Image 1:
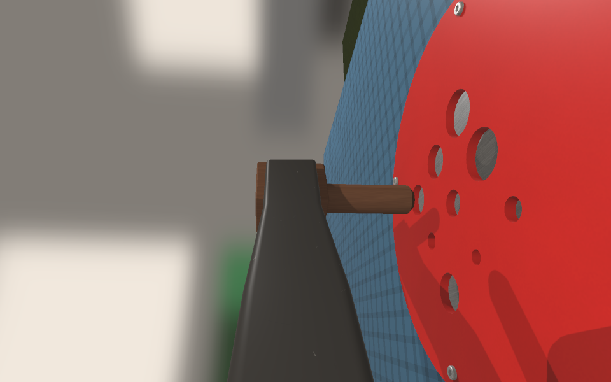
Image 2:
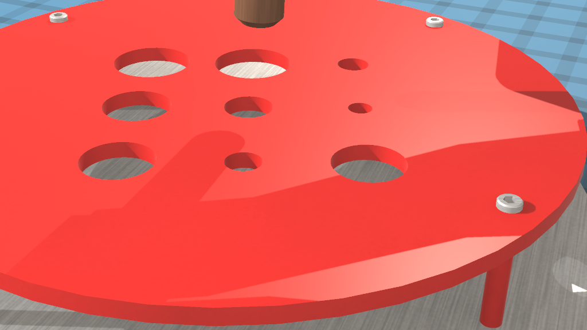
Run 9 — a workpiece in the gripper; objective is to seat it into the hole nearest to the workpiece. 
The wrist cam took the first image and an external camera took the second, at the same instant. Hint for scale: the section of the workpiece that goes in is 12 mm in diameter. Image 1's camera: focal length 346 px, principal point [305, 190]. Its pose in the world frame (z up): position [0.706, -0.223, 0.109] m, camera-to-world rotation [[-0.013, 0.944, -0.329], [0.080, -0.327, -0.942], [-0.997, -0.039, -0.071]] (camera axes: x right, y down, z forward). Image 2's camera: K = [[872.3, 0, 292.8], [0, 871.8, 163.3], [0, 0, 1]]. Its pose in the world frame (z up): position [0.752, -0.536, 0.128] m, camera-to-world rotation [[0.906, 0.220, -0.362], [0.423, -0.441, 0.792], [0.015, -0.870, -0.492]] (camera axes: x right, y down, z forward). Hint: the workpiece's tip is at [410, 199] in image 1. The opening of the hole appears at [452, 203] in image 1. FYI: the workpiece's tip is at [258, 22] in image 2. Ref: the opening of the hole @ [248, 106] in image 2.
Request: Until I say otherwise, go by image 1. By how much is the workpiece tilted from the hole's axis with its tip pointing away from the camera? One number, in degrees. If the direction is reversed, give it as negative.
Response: 2
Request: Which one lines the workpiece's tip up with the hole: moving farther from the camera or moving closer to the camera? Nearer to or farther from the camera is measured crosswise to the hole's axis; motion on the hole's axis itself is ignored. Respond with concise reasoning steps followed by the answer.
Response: Image 1: tip at [410, 199], hole at [452, 203]
Image 2: tip at [258, 22], hole at [248, 106]
Let g be the gap along the axis, d the offset away from image 1's camera, and s the offset downward in image 1
s ≈ -0.9 mm
In image 1 it looks 16.4 mm out along the axis: 0.89 g + 0.46 d = 16.4
In image 2 it looks 20.4 mm out along the axis: 0.9 g - 0.3 d - 0.31 s = 20.4
Solving: g = 20.8 mm, d = -4.6 mm
Answer: Farther
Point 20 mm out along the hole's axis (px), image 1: [408, 201]
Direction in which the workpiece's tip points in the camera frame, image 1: [0.99, 0.02, 0.11]
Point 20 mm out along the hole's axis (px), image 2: [247, 30]
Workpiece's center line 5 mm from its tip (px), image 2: [259, 2]
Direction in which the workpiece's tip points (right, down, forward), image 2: [-0.05, 0.88, 0.48]
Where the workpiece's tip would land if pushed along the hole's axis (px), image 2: [259, 100]
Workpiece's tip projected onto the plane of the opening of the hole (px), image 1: [458, 201]
